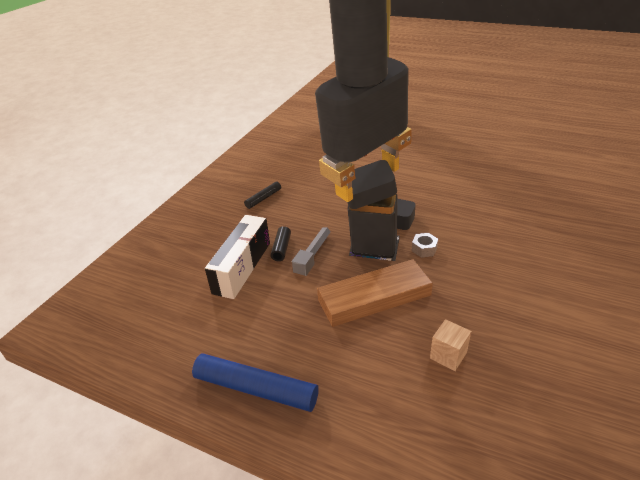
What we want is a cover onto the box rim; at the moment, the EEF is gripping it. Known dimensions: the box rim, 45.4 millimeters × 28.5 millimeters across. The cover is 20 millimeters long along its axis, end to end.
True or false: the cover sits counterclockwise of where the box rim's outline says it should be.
True.
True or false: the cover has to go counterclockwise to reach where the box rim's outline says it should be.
False.
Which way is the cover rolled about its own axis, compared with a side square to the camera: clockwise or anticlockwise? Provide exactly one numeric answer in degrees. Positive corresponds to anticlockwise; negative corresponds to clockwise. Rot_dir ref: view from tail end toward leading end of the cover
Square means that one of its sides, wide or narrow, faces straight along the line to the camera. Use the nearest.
+7
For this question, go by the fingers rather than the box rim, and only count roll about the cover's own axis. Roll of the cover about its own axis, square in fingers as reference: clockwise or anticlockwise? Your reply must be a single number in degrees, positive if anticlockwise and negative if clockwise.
-27
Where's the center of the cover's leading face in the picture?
x=369, y=191
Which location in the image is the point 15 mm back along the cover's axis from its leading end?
x=367, y=180
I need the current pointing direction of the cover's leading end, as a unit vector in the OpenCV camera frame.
[0.24, 0.61, 0.75]
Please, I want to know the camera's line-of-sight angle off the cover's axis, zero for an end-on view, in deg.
45
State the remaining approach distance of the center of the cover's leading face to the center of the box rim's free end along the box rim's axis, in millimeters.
6.0 mm
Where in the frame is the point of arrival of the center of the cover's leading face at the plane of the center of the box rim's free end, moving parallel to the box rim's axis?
x=370, y=195
